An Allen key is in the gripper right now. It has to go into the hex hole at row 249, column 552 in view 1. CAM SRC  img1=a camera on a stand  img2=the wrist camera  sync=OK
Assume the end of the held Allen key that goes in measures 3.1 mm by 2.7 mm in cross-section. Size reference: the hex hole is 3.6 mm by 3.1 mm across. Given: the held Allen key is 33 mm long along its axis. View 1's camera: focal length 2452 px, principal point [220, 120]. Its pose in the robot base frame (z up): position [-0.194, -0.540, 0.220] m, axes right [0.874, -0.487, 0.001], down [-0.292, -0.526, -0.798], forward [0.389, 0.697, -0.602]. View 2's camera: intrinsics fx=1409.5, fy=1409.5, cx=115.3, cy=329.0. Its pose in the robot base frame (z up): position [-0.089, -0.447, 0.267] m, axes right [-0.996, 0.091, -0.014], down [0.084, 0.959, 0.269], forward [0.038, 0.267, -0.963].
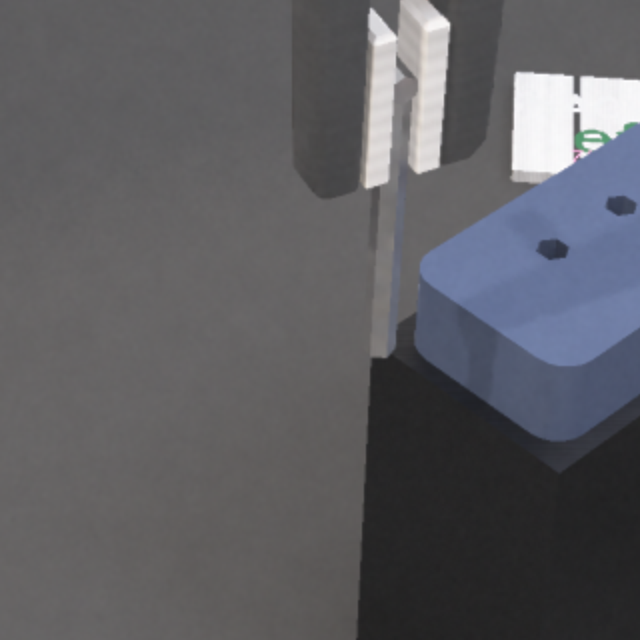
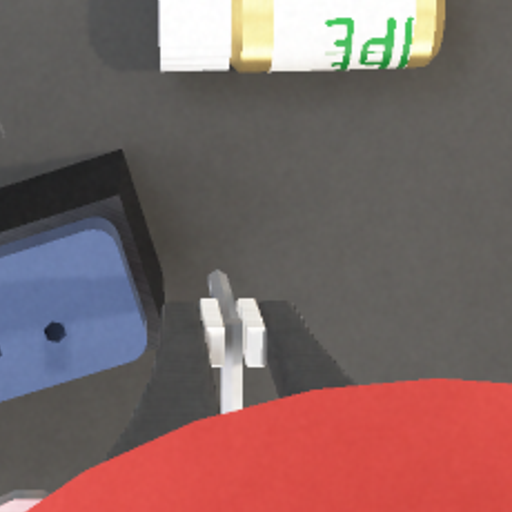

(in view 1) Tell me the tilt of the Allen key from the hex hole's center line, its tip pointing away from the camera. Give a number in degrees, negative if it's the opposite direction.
+1
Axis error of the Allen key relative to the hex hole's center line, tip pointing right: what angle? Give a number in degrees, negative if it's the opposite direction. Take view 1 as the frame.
0
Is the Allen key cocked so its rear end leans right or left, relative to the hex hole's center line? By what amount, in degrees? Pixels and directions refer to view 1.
0 degrees
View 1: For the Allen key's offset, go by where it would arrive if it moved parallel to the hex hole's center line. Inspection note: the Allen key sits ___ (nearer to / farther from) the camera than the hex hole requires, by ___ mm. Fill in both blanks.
Nearer to, 21 mm
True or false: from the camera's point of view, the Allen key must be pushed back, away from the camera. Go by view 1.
True
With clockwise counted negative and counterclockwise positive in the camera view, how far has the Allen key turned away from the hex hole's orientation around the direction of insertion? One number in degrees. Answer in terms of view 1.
-17°
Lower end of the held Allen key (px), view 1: [378, 348]
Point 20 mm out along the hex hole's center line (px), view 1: [570, 90]
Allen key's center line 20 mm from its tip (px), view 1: [389, 186]
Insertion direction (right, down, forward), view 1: [0.00, 0.80, 0.60]
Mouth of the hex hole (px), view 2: [55, 332]
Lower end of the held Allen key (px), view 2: [217, 279]
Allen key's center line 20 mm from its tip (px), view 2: [225, 311]
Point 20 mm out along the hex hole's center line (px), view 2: [47, 370]
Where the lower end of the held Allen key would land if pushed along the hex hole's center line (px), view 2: [216, 274]
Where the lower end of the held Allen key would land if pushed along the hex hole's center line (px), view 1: [377, 372]
